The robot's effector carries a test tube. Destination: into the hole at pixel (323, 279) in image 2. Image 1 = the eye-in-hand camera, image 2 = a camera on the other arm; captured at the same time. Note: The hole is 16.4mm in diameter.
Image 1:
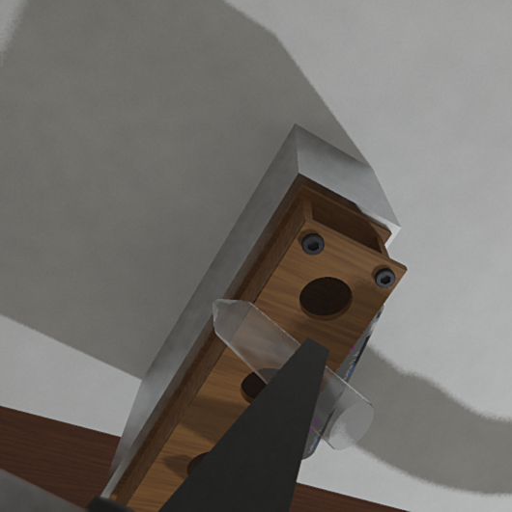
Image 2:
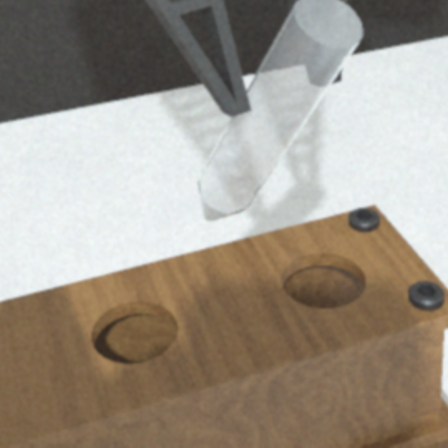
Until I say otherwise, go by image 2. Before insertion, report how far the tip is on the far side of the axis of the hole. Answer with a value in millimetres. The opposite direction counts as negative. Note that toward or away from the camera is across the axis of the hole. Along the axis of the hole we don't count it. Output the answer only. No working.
21.3

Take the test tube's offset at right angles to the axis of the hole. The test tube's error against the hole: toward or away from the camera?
Away

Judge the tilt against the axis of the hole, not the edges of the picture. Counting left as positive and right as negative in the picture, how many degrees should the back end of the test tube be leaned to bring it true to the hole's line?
22°

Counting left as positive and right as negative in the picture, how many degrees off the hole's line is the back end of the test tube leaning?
-22°

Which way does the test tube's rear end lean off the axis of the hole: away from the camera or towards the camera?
towards

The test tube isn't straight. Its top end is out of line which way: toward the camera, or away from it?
toward

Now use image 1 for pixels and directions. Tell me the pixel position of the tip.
[217, 303]

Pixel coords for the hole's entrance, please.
[326, 299]

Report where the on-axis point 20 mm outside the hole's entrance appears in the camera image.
[331, 335]

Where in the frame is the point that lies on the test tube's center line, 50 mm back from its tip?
[315, 392]

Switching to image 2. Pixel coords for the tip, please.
[209, 215]

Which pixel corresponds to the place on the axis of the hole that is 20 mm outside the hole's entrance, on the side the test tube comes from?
[321, 195]

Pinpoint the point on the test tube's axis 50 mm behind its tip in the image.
[296, 73]

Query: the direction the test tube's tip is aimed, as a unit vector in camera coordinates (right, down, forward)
[-0.28, 0.64, 0.72]

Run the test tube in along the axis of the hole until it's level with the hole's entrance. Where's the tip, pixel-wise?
[209, 219]

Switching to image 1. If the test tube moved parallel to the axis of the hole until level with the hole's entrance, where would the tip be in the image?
[218, 301]

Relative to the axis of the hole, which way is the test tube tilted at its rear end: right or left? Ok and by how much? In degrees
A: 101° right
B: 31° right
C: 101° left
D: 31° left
B

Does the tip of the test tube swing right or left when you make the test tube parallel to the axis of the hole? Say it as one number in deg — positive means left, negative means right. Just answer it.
-31
